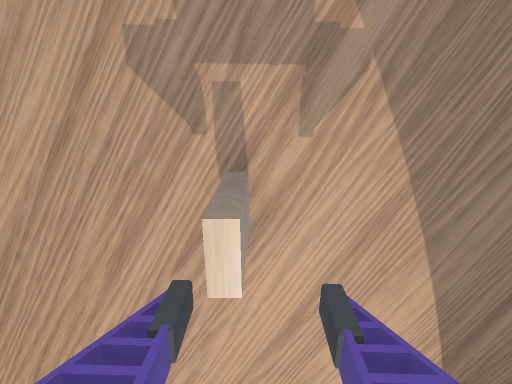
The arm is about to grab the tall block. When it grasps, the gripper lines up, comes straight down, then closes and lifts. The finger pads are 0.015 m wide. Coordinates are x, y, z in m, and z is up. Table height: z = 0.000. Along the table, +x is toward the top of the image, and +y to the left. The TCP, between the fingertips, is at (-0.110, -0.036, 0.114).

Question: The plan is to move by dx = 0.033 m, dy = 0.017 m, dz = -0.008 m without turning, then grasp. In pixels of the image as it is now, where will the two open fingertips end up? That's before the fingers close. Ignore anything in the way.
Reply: (157, 228) and (286, 231)

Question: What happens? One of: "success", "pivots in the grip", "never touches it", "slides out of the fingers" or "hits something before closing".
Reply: never touches it

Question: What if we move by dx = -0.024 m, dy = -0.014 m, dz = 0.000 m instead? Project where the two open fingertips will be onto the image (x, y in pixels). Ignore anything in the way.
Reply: (222, 332) and (342, 336)

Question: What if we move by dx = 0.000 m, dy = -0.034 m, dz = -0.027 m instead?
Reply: (260, 264) and (367, 267)

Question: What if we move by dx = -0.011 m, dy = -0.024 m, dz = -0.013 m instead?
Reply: (241, 295) and (355, 298)

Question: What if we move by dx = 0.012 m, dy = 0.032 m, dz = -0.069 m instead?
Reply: (170, 217) and (257, 219)

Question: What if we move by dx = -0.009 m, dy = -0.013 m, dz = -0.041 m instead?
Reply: (228, 265) and (325, 267)

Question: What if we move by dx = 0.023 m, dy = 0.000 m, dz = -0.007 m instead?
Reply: (193, 247) and (320, 250)

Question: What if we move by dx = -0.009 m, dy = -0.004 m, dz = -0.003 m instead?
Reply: (203, 304) and (325, 308)
